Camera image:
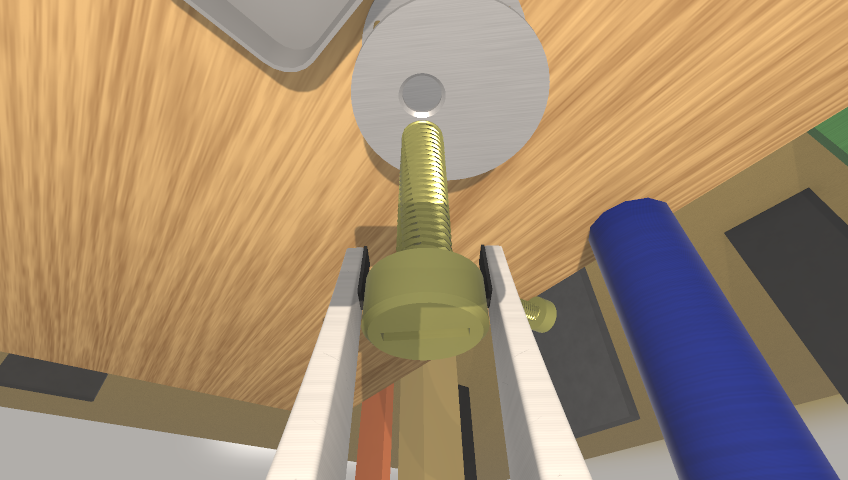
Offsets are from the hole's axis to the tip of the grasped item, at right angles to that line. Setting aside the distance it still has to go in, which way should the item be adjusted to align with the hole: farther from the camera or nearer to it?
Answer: Nearer
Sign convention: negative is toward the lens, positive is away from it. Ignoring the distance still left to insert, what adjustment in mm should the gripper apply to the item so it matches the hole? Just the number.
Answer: -3.0
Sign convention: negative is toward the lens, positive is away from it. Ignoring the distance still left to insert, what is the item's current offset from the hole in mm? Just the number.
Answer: 3.0
